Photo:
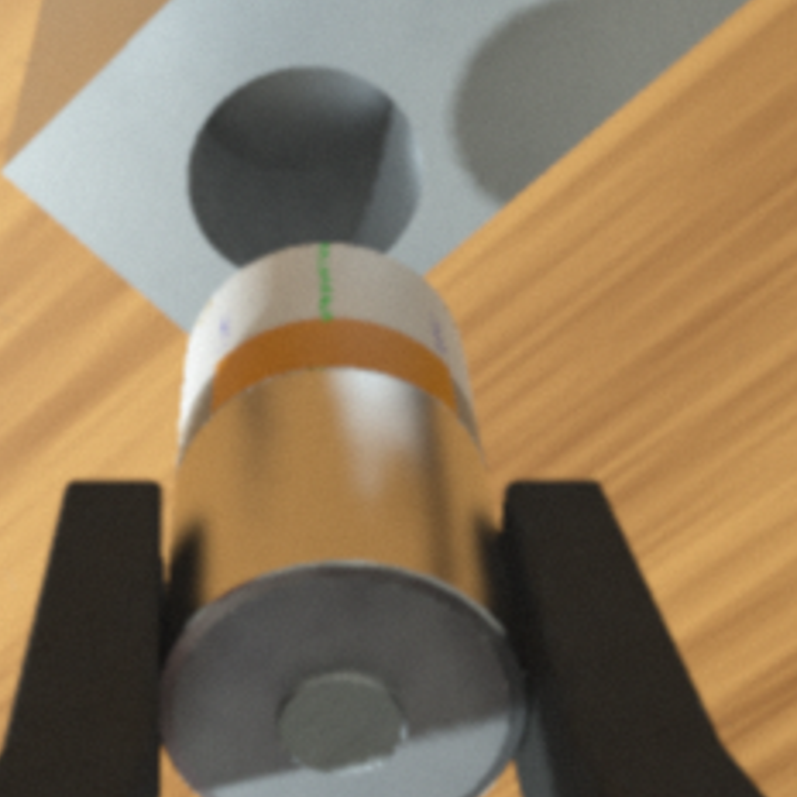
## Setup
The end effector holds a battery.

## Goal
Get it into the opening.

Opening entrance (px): [304, 180]
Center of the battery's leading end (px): [324, 368]
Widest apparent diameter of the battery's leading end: 276 px
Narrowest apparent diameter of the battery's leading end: 240 px
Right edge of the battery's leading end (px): [462, 353]
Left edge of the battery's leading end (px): [188, 383]
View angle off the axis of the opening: 24°
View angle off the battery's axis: 29°
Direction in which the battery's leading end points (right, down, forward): [0.04, -0.55, 0.84]
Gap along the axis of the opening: 39.2 mm
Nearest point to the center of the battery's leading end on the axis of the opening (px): [325, 354]
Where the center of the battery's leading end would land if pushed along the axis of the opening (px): [304, 193]
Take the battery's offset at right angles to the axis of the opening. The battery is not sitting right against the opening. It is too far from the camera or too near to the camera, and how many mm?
Too far from the camera, by 1.6 mm.
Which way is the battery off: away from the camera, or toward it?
away
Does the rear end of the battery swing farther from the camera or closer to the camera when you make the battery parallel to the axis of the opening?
Farther
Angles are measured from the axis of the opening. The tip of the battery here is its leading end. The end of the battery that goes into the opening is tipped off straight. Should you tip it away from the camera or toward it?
toward
